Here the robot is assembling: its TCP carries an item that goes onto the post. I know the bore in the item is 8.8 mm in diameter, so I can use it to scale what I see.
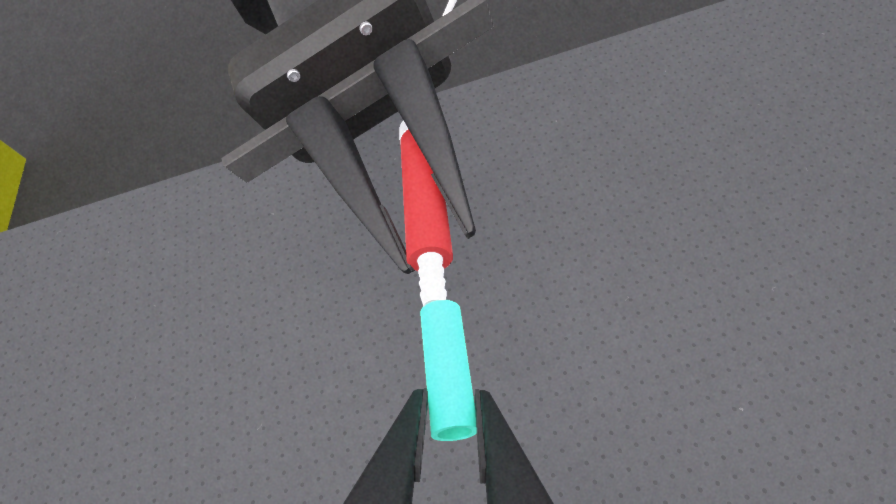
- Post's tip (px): [434, 305]
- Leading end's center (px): [440, 310]
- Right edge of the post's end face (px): [445, 304]
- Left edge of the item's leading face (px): [420, 312]
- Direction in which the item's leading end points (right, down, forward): [-0.11, -0.78, 0.62]
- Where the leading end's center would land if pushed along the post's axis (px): [439, 299]
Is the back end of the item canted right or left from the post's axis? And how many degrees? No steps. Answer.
1° right
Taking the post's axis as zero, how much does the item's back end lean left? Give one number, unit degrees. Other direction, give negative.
-1
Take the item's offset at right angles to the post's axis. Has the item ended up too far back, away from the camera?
No
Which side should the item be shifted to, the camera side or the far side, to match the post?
The far side, 3.1 mm.
